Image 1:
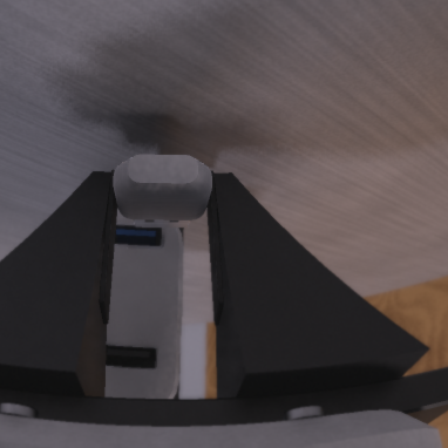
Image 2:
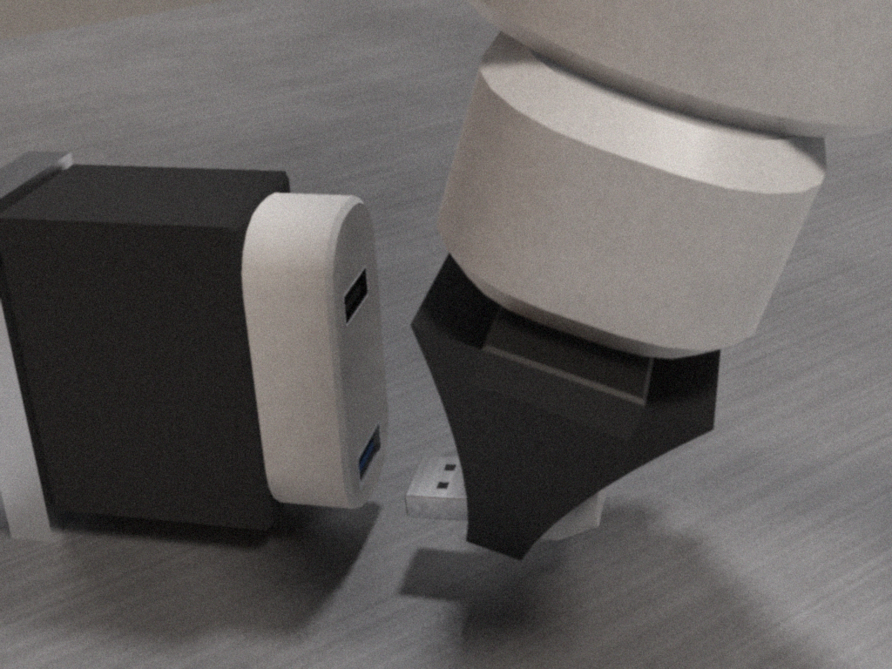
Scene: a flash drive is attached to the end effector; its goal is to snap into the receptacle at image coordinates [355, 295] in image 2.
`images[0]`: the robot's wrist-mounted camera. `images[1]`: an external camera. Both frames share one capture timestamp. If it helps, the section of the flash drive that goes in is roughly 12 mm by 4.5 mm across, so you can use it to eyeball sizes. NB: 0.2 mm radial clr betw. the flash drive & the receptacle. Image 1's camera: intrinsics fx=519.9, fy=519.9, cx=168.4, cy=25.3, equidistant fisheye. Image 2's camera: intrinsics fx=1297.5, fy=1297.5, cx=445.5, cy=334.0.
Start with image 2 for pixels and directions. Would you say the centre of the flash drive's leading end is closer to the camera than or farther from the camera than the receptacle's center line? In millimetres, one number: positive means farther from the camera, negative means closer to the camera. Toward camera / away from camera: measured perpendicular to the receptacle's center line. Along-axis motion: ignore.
10

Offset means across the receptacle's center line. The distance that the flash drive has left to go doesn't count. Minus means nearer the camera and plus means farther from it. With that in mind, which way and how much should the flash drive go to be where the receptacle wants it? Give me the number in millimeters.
-10 mm

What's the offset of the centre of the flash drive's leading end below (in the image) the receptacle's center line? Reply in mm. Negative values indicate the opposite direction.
30

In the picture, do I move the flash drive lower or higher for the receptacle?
Move it higher in the picture.

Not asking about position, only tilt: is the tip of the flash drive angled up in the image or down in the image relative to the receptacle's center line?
Down

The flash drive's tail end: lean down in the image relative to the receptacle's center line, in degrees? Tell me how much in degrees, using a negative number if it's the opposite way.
-1.8

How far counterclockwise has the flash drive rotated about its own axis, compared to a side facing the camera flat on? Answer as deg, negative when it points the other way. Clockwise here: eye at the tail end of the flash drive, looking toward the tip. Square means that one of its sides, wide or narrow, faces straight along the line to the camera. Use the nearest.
35.1
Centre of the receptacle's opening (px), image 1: (127, 356)
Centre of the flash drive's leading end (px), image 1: (161, 218)
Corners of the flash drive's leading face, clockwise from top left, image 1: (135, 208), (188, 209), (188, 228), (134, 227)
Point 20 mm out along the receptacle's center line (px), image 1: (121, 351)
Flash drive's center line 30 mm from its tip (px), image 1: (163, 171)
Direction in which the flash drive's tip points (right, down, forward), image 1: [-0.02, 0.61, 0.80]
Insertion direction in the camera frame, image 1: [-0.02, 0.64, 0.77]
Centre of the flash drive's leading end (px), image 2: (414, 485)
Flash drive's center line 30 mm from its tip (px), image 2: (594, 495)
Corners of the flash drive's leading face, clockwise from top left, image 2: (422, 454), (424, 477), (406, 518), (403, 495)
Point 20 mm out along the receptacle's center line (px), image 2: (476, 301)
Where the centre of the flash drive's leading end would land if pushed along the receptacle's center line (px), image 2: (360, 481)
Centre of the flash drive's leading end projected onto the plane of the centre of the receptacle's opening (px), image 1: (161, 230)
